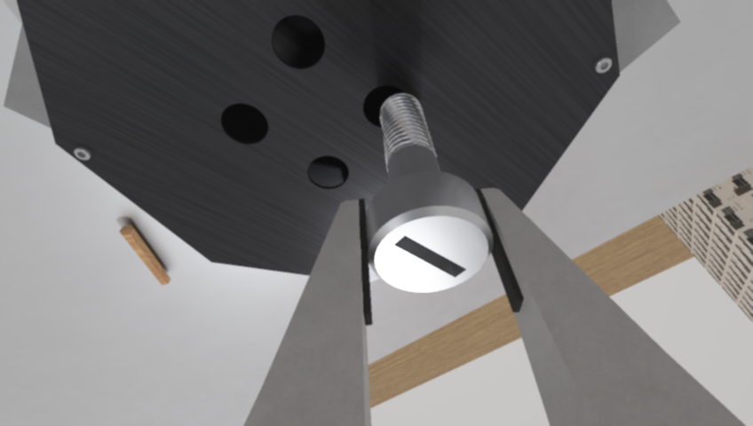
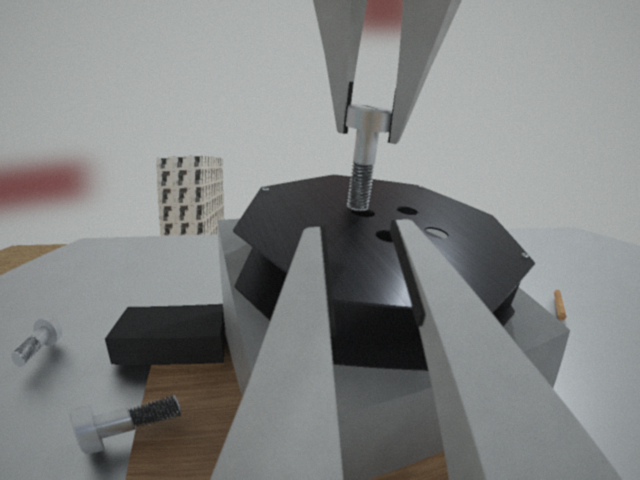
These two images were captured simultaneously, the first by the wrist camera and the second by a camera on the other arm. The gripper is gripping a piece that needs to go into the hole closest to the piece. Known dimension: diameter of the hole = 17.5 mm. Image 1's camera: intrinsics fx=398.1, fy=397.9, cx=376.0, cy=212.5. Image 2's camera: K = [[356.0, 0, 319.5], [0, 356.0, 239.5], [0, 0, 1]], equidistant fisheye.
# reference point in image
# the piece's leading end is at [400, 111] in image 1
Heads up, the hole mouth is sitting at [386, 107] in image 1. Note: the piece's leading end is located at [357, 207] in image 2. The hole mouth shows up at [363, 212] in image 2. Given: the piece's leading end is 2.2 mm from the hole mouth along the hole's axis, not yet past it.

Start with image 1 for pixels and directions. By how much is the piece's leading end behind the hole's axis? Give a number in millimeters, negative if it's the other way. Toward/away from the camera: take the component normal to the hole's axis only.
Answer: +1.8
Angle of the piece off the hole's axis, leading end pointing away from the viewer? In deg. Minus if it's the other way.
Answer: 0
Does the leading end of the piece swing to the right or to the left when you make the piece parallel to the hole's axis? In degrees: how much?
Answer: 0 degrees
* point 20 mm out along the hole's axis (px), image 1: [390, 135]
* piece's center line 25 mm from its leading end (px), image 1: [408, 149]
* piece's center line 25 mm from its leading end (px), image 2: [362, 173]
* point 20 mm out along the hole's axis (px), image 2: [367, 185]
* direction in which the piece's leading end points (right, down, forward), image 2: [-0.09, 0.89, 0.45]
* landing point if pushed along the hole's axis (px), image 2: [356, 210]
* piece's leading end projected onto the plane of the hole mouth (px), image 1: [400, 109]
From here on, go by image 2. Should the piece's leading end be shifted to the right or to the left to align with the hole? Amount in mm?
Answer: 4.6 mm right
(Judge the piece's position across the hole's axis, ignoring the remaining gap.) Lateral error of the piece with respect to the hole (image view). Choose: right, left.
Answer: Left
